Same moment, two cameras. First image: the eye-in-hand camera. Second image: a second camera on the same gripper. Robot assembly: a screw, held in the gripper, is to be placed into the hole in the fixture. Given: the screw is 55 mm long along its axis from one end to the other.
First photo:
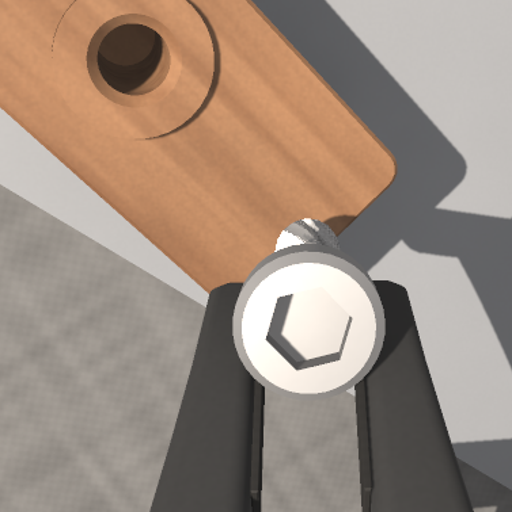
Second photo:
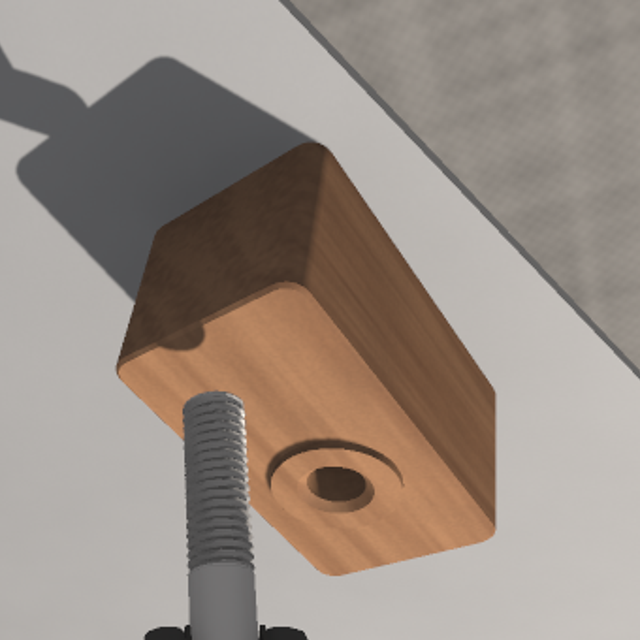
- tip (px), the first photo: [308, 249]
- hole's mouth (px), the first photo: [134, 61]
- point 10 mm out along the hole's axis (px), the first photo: [138, 71]
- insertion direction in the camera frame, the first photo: [-0.25, -0.30, 0.92]
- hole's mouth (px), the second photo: [335, 490]
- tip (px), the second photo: [213, 406]
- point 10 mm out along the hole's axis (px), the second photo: [330, 534]
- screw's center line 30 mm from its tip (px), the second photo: [221, 585]
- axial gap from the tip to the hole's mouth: 10 mm
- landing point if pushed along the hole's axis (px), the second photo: [223, 360]
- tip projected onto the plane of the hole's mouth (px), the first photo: [294, 229]
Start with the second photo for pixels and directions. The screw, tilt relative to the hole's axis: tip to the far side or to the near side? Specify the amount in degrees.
near side, 12°
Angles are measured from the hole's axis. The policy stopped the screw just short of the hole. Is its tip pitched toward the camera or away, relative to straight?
Its tip is pitched toward the camera.
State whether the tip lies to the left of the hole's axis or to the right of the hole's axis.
left
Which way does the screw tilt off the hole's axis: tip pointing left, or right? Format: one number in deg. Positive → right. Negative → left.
-12
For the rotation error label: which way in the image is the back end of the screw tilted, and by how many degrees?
Right, 12°
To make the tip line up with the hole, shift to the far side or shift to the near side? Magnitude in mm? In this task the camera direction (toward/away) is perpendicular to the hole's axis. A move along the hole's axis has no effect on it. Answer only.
far side, 30 mm
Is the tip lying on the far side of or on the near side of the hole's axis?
near side
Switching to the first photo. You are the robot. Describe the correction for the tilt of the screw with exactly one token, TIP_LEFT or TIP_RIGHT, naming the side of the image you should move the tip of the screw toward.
TIP_LEFT
